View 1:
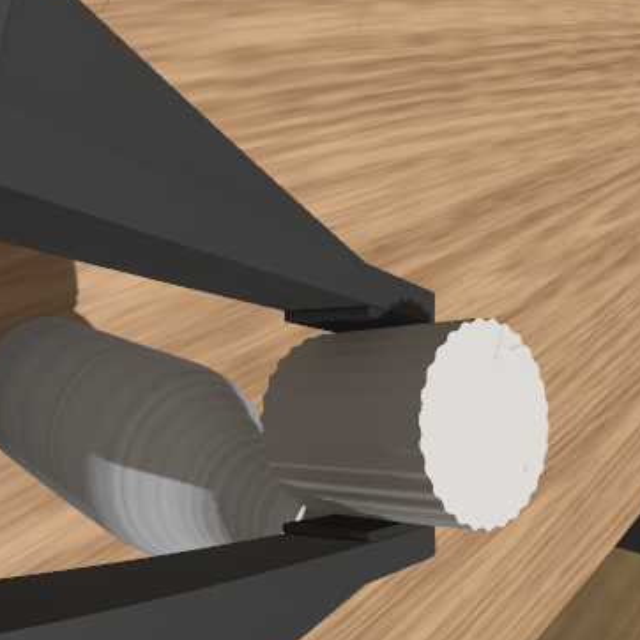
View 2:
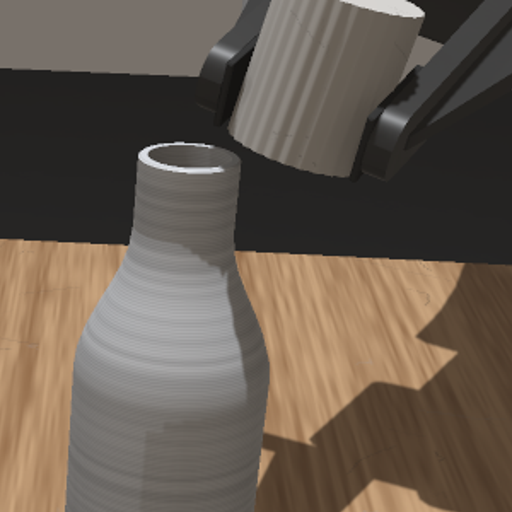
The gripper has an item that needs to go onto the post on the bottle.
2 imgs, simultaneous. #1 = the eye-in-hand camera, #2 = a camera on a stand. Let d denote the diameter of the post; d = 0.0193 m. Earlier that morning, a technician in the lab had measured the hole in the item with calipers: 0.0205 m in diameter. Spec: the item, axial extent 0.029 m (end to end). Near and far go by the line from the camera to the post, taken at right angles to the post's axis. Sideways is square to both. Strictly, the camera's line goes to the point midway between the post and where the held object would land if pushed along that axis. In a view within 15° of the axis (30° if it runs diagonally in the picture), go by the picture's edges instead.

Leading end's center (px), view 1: (331,423)
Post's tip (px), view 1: (327,531)
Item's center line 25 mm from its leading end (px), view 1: (463,424)
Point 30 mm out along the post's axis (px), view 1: (482,593)
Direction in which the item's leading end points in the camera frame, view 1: [-0.82, 0.09, 0.57]
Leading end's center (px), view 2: (295,148)
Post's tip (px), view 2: (189,156)
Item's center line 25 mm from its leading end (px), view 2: (344,16)
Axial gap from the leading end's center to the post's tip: 3.1 mm
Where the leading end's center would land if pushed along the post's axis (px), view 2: (293,165)
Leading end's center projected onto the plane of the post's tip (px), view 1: (317,418)
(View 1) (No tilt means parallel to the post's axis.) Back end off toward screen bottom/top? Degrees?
Toward screen top, 10°
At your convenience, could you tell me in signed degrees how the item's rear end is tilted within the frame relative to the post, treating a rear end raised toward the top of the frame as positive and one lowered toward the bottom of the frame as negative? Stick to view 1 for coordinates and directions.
+10°
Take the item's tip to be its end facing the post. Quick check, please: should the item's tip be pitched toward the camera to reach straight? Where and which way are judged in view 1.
Yes
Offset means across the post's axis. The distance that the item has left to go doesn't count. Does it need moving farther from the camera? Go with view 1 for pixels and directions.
Yes.
